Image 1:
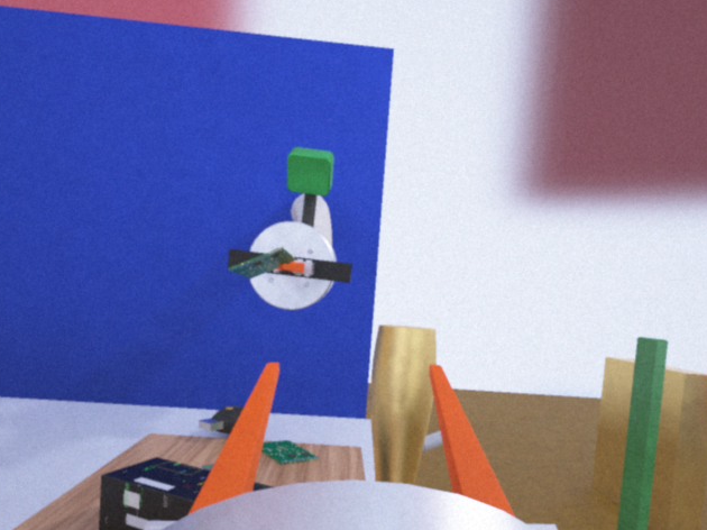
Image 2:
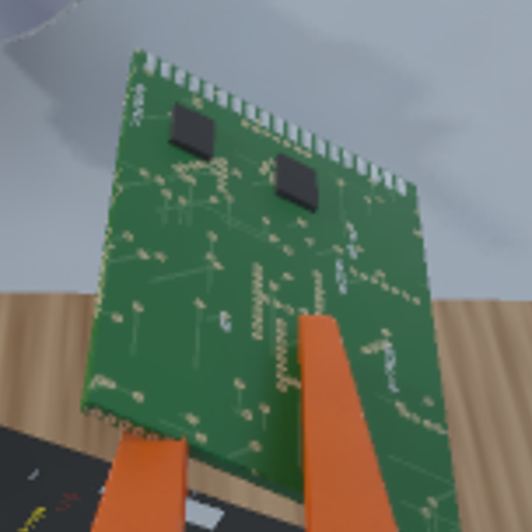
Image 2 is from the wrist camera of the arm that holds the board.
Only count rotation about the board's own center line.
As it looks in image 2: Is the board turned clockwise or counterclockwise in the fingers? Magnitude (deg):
29 degrees clockwise
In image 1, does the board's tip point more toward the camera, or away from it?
Toward
